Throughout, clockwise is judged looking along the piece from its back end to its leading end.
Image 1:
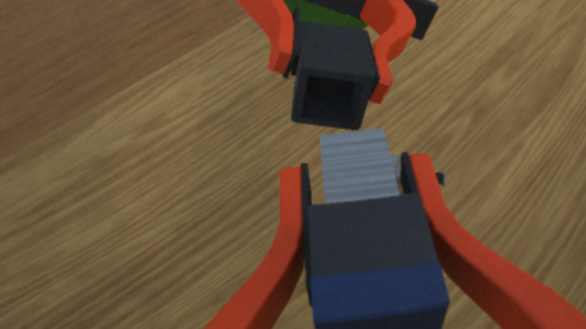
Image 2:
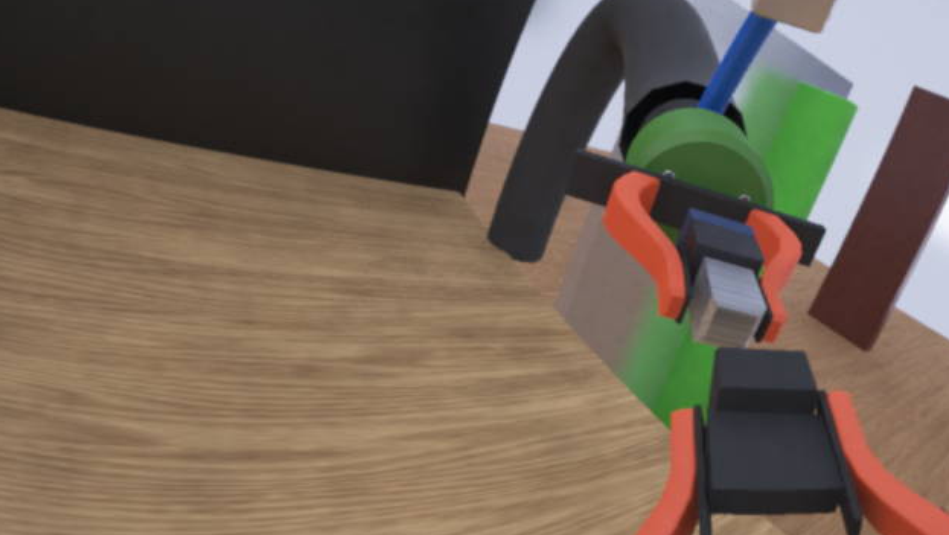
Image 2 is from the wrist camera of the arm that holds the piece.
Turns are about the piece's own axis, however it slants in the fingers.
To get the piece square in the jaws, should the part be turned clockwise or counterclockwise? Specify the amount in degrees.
12° counterclockwise
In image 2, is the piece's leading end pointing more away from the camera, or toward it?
Away
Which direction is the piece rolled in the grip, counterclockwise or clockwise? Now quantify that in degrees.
12° clockwise
